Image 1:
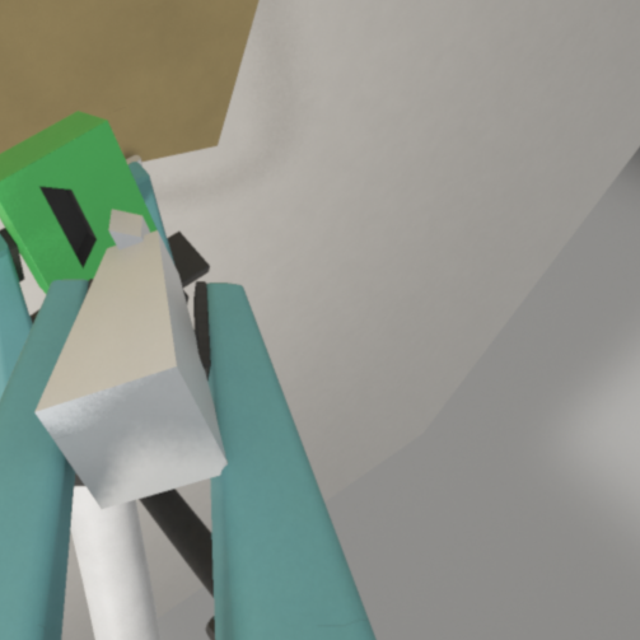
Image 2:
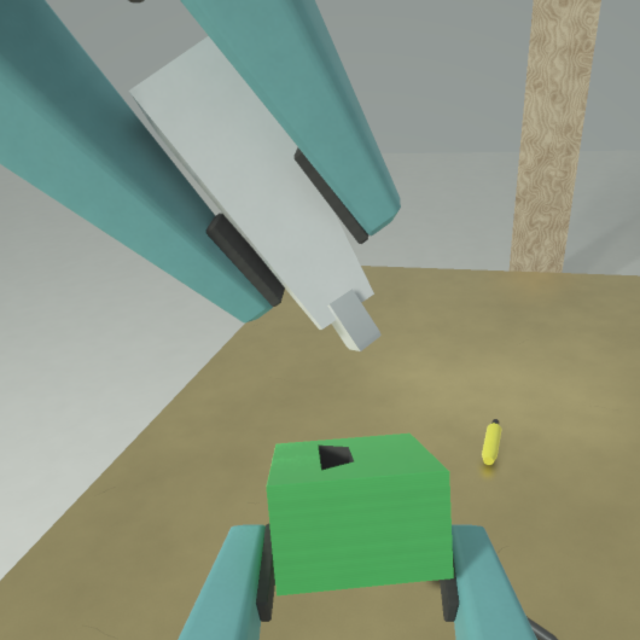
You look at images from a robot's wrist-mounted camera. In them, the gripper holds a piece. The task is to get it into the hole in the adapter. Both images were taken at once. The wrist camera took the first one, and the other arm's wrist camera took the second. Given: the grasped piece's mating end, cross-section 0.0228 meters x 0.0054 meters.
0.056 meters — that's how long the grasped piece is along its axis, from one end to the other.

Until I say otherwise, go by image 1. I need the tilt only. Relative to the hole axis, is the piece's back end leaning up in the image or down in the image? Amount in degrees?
12° down

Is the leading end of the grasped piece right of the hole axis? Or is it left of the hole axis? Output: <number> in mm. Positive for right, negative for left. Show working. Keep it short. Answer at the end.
Tip at [144, 244], hole at [73, 221]
Gap along the axis ≈ 23.0 mm
Pushed straight in, it lands at [103, 218]
Its miss has a component of 30.9 px right
Scale that way ≈ 3.74 px/mm
Offset = 30.9 / 3.74 = 8.3 mm
So: 8.3
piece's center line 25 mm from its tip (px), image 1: [141, 312]
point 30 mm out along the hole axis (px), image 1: [123, 259]
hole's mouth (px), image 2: [335, 455]
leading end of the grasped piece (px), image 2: [365, 343]
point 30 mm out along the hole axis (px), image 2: [324, 309]
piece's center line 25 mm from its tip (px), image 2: [292, 232]
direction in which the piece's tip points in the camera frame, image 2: [0.55, 0.81, 0.19]
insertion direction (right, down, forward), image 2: [0.07, 0.98, 0.19]
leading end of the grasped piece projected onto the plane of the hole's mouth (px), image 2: [372, 455]

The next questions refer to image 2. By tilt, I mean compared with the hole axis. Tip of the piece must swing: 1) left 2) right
1

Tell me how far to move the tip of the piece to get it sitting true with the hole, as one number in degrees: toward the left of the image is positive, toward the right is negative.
30°

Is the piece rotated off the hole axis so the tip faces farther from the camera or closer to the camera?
farther

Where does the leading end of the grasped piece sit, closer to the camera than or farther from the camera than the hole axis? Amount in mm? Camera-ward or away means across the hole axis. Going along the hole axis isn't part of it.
3.2 mm closer

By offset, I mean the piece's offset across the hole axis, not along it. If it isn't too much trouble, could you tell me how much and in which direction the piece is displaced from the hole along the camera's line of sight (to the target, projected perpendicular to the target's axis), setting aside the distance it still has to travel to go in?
3.2 mm toward the camera
